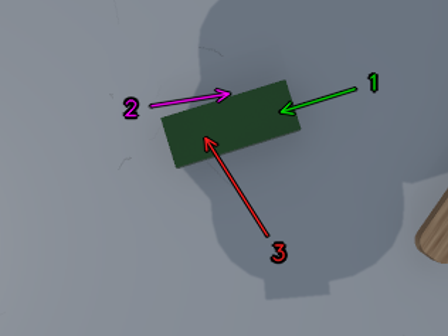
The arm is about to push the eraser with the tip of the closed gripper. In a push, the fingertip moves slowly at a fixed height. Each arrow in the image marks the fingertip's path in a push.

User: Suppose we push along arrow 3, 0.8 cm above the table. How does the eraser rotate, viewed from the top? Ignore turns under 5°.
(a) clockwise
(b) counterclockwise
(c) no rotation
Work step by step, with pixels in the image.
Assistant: The push goes from [267, 235] to [205, 138].
In the image, it goes mostly up.
The center of mass is at [231, 124].
The push's line passes left of the center of mass.
Pushing up, left of the center of mass, turns it clockwise.
Answer: a
